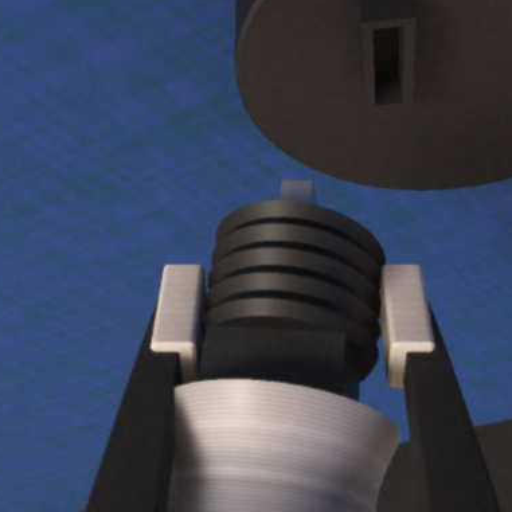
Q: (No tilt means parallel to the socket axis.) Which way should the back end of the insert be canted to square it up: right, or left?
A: It should be canted right.

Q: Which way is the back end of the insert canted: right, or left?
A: It's canted left.

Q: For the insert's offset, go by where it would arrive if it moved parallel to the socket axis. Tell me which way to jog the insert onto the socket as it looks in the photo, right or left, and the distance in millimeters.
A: Right, 16.8 millimeters

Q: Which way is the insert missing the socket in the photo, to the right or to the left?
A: It's missing it to the left.

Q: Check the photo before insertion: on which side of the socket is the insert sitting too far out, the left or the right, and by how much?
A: The left, 16.8 mm

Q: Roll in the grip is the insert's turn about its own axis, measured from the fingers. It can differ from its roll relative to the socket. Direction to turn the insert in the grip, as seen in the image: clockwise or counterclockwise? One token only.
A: clockwise

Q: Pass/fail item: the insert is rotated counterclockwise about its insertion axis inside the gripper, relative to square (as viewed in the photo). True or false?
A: True

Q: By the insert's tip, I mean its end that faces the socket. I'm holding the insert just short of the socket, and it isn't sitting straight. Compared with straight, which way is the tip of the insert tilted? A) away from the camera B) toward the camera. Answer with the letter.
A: B

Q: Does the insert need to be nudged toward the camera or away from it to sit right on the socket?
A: Toward it

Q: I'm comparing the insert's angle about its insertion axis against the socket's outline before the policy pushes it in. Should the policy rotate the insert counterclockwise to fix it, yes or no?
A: No.

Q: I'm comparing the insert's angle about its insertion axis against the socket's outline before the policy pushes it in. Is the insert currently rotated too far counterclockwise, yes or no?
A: Yes.

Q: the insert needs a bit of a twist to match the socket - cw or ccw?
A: cw
